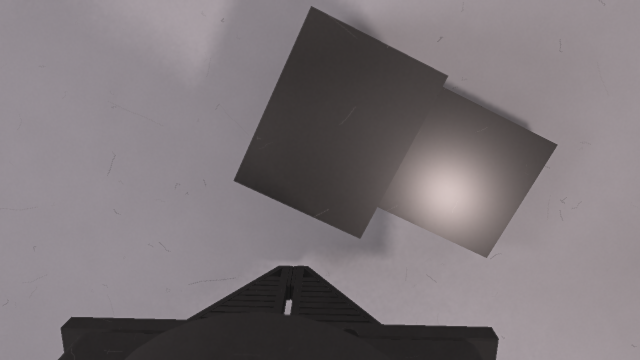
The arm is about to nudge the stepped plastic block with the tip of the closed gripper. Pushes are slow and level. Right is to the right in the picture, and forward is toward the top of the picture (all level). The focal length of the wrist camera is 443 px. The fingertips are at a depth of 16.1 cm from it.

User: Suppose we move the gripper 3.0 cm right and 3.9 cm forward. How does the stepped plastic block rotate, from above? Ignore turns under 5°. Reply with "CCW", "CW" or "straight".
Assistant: CCW
